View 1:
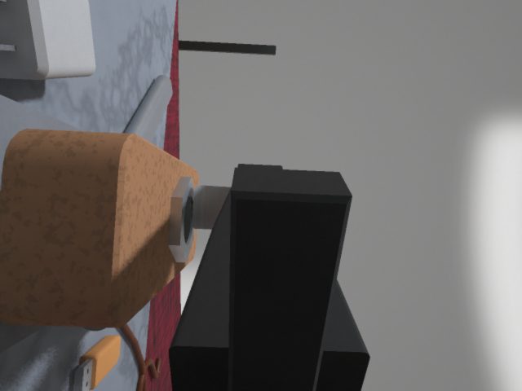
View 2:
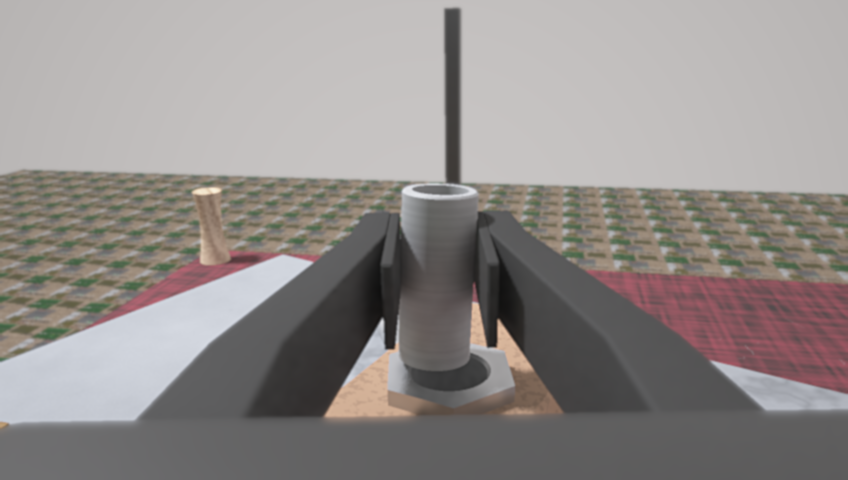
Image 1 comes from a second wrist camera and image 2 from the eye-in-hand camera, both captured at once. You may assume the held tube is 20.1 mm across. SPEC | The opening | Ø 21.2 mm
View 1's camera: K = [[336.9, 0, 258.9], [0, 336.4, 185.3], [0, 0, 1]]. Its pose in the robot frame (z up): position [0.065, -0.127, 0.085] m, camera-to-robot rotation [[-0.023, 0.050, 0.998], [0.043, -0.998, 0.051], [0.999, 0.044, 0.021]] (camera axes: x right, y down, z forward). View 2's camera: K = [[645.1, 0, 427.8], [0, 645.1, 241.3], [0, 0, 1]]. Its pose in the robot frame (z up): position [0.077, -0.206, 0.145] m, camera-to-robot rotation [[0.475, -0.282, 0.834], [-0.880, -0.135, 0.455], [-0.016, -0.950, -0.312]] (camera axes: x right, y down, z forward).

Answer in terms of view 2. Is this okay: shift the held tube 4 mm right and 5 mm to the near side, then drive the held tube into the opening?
No. Swing the held tube's tail end 3° left and 3° to the near side, pivoting on its tip. Then make that move, and push it straight in.
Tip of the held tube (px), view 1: (195, 206)
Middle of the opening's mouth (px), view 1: (189, 219)
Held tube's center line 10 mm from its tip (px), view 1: (217, 207)
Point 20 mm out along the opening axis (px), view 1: (233, 221)
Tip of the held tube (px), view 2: (433, 354)
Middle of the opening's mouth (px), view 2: (449, 369)
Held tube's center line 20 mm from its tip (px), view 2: (436, 287)
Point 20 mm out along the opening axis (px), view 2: (448, 302)
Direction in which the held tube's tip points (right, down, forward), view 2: [-0.03, 0.97, 0.26]
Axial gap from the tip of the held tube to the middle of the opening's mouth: 2 mm
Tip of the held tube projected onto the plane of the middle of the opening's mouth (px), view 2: (434, 361)
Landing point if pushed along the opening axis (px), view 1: (190, 206)
